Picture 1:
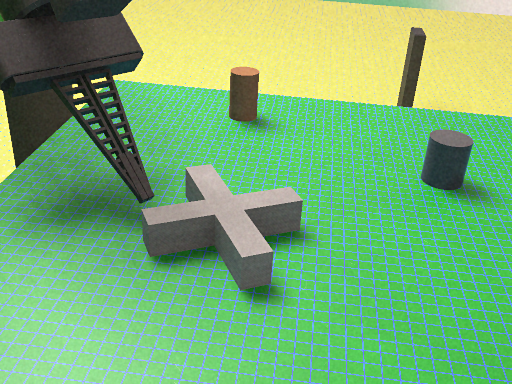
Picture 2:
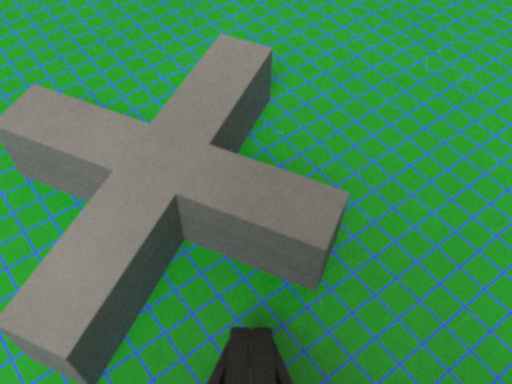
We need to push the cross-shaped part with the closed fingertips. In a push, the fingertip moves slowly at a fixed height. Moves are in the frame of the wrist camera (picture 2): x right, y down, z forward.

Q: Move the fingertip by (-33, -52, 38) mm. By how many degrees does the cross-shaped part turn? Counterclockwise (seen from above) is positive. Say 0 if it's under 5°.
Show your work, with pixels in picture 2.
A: The push goes from (251, 339) to (158, 158).
In picture 2, it goes mostly up.
The center of mass is at (167, 182). Projected to the push's height, it's at (166, 176).
The push's line passes through the center of mass.
Pushing up, through the center of mass, slides it with almost no turn.
Answer: 0

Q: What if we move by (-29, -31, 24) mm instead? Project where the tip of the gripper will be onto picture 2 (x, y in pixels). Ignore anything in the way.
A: (161, 221)

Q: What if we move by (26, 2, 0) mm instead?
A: (347, 344)

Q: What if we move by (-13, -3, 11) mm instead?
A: (206, 316)
